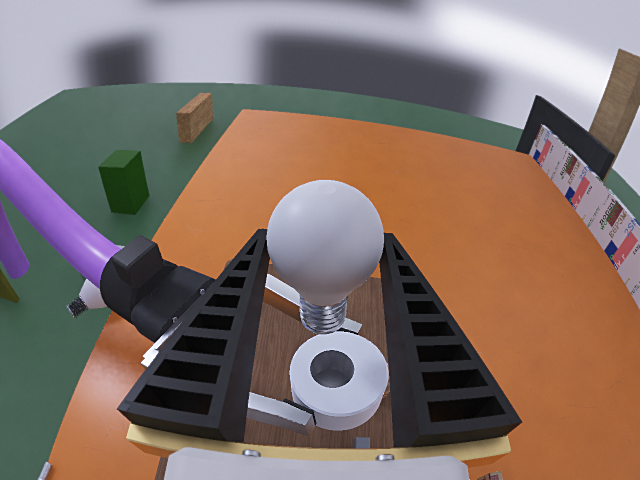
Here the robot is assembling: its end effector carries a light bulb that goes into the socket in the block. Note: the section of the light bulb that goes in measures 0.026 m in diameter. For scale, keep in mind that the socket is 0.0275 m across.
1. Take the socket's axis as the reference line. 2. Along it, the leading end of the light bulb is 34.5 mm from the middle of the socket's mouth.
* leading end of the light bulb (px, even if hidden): (322, 317)
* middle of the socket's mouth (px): (332, 368)
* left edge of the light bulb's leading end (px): (302, 316)
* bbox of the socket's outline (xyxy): [310, 350, 354, 387]
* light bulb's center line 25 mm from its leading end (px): (323, 287)
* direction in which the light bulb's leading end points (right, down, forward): [-0.03, 0.76, 0.65]
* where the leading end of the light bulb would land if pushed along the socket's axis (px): (321, 349)
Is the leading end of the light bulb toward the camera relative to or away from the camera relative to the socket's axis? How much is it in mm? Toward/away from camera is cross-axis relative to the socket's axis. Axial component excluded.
away, 14 mm
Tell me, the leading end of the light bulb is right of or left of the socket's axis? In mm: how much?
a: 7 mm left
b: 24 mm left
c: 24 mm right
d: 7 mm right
a
